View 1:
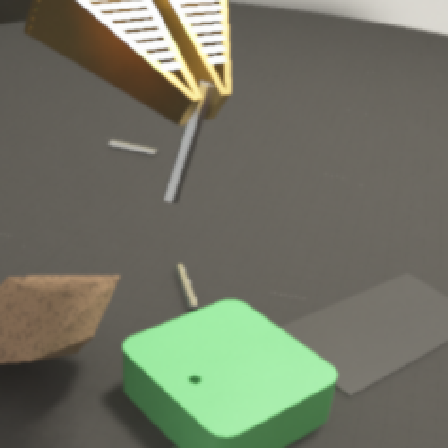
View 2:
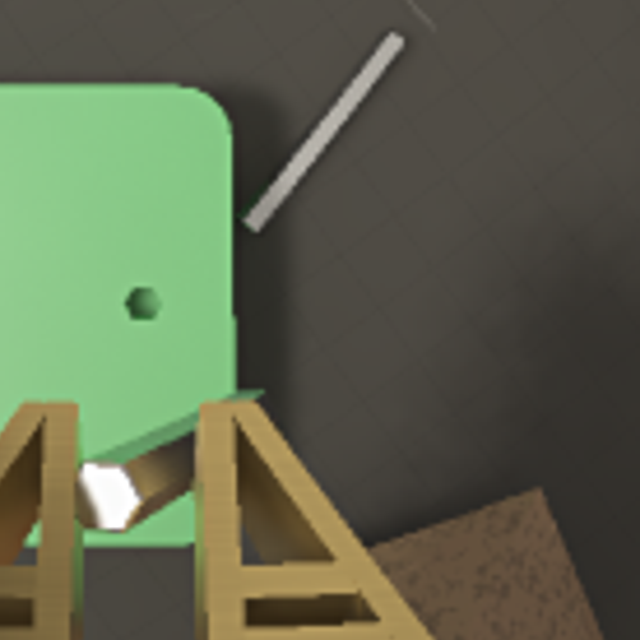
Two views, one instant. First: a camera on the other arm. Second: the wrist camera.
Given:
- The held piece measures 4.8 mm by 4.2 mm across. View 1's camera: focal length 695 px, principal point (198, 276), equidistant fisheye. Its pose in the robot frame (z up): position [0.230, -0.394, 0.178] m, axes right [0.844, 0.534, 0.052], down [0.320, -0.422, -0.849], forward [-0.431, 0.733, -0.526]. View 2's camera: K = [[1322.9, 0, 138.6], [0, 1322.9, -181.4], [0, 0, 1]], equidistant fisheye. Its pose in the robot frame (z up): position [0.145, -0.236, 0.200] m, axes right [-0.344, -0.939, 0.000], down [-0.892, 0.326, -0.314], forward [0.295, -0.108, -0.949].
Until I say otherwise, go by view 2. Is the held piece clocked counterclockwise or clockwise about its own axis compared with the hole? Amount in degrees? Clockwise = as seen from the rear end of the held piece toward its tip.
Hard to tell from this view: somewhere between 6° clockwise and 25° counterclockwise. A closer look or another angle would help.
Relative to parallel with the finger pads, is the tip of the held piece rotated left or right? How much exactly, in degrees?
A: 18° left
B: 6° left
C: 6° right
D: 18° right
D
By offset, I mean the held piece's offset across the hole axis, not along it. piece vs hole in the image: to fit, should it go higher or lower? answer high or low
high
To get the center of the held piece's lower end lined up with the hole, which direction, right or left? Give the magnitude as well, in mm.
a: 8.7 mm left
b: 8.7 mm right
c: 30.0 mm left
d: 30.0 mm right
a
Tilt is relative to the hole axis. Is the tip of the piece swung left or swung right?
It's swung right.
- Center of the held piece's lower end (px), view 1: (170, 201)
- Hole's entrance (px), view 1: (195, 379)
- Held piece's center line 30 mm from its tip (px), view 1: (200, 105)
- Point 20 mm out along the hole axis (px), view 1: (198, 334)
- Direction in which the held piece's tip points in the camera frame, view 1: [-0.29, 0.90, 0.33]
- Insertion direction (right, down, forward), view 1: [-0.05, 0.85, 0.53]
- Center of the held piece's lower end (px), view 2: (252, 416)
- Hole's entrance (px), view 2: (143, 304)
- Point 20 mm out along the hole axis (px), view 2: (143, 312)
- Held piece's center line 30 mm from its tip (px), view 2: (138, 478)
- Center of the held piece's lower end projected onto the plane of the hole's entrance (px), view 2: (208, 350)
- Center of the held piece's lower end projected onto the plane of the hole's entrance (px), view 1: (164, 378)
